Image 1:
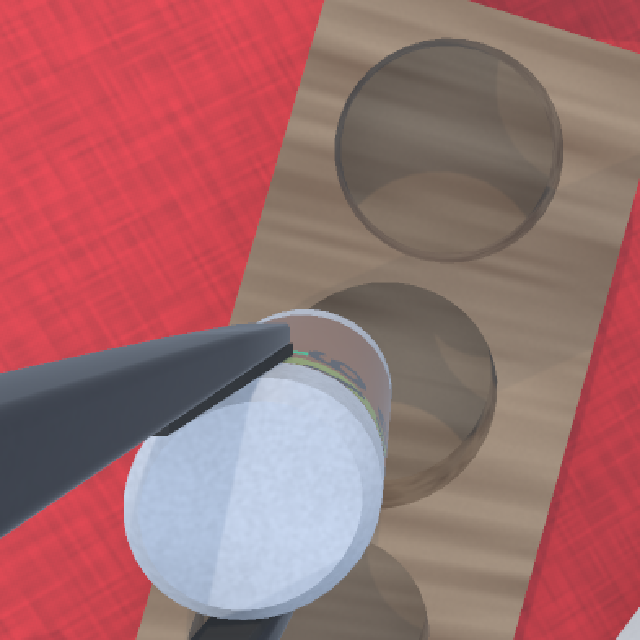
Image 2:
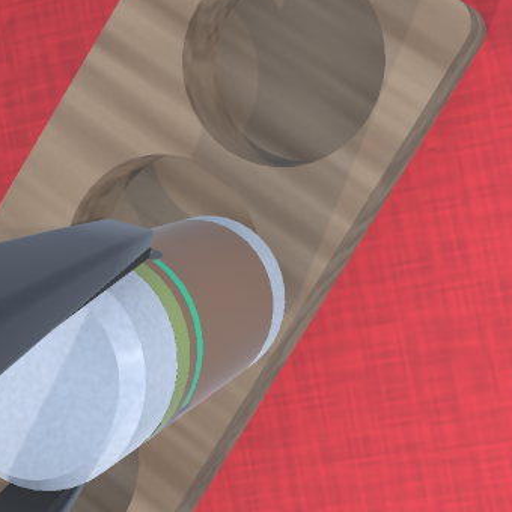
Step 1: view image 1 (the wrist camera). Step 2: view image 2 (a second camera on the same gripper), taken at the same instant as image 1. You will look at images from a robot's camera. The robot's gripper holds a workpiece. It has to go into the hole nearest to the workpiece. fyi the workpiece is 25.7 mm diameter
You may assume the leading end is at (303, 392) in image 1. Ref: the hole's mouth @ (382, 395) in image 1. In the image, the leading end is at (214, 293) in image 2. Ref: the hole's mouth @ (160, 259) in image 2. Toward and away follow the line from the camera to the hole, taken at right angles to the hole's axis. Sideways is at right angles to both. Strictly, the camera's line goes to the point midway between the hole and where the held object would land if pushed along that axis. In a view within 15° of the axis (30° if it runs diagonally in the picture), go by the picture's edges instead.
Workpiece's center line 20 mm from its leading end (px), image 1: (286, 431)
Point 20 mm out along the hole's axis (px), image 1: (377, 433)
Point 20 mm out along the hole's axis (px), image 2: (91, 284)
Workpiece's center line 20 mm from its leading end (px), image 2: (152, 323)
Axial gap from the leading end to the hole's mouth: 1.5 mm
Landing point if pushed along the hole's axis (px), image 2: (218, 291)
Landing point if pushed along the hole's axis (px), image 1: (304, 389)

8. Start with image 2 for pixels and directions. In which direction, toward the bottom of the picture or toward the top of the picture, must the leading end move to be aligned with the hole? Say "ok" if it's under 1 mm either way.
Up

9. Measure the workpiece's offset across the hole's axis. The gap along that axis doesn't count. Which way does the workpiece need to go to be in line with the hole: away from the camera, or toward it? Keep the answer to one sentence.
It needs to go away from the camera.

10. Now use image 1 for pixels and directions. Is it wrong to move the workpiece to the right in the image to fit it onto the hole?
No
